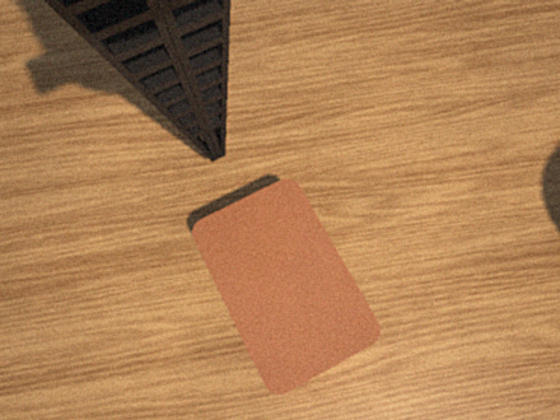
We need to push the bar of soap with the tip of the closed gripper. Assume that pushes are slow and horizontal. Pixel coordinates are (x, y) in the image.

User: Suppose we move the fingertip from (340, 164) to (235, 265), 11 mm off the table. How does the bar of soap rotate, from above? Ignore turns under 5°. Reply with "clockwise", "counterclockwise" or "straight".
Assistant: counterclockwise
